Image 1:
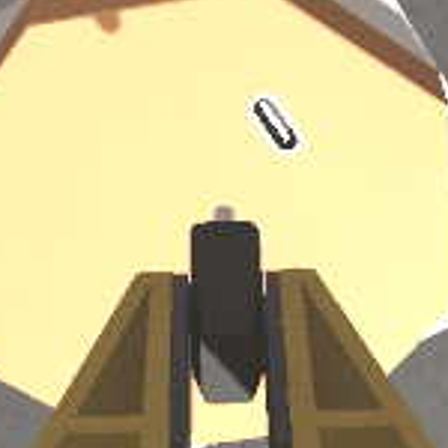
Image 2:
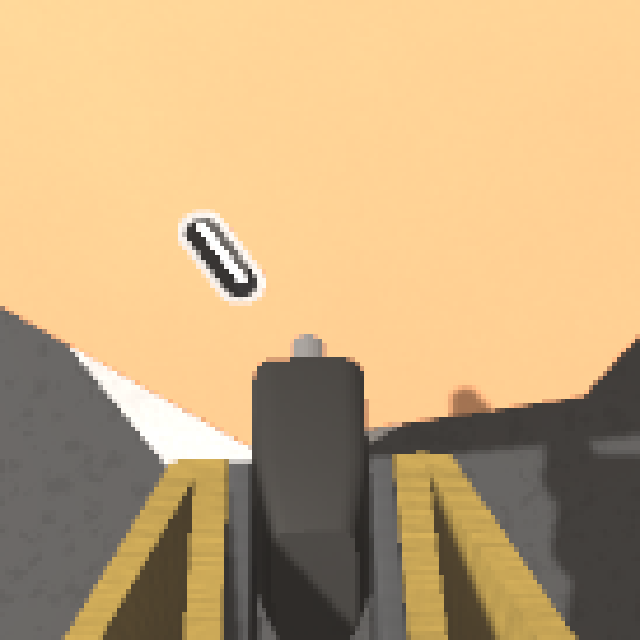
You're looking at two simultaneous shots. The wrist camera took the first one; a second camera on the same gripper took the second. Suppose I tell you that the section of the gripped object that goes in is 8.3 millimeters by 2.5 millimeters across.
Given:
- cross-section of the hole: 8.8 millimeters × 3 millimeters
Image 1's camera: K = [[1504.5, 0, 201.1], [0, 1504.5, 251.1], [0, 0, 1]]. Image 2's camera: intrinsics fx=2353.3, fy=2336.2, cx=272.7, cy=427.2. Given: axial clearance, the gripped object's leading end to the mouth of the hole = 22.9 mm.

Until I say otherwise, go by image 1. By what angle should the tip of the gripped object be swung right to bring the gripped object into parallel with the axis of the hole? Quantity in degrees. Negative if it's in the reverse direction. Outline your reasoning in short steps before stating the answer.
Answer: Tip at [224, 233]
20 mm back along its center line: [227, 333]
If it were straight, that would be at [227, 333]
The difference has a component of 0.0 px left
At about 9.15 px/mm, that's 0.0 / 9.15 = 0.0 mm
Its rear end leans asin(0.0 / 20) = 0° that way
Final answer: 0
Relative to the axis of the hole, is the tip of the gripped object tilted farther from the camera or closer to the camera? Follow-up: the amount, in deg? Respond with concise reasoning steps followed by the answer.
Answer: If it were straight, the gripped object would be seen about 33° from end-on
It's seen about 33° from end-on
Its rear end leans 33 - 33 = 0°
Final answer: 0°
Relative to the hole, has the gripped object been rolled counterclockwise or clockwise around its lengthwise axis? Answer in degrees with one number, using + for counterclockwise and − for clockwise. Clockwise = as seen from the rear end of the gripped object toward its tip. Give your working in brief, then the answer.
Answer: Across its tip, its midline runs from [214, 233] to [234, 233]
Matched to the hole, that would run from [215, 238] to [233, 228]
So it's rolled about 31° clockwise
Final answer: -31
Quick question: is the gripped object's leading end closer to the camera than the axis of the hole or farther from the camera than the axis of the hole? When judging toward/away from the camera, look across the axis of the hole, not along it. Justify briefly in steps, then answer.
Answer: Image 1: tip at [224, 233], hole at [275, 124]
Image 2: tip at [308, 378], hole at [221, 258]
Let g be the gap along the axis, d the offset away from image 1's camera, and s the offset to the right in image 1
s ≈ -7.2 mm
In image 1 it looks 12.4 mm out along the axis: 0.48 g + 0.87 d + 0.03 s = 12.4
In image 2 it looks 9.0 mm out along the axis: 0.49 g - 0.87 d + 0.09 s = 9.0
Solving: g = 23.0 mm, d = 1.8 mm
Final answer: farther
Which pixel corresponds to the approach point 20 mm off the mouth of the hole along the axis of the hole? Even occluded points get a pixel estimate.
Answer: [282, 204]
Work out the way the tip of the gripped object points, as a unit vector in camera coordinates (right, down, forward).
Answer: [0.00, -0.55, 0.83]
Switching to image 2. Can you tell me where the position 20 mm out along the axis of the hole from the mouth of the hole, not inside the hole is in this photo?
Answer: [217, 383]
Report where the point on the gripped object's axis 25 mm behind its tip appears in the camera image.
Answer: [313, 575]
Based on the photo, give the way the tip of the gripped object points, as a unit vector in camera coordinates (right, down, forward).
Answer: [0.00, -0.55, 0.83]
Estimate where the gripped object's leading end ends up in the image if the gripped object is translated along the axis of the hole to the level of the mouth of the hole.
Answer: [304, 234]
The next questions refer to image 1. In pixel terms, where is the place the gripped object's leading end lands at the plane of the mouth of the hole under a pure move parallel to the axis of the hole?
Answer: [222, 140]
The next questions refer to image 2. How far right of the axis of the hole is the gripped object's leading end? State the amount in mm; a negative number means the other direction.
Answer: 7.0
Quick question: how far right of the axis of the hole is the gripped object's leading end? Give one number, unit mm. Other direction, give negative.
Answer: 7.0
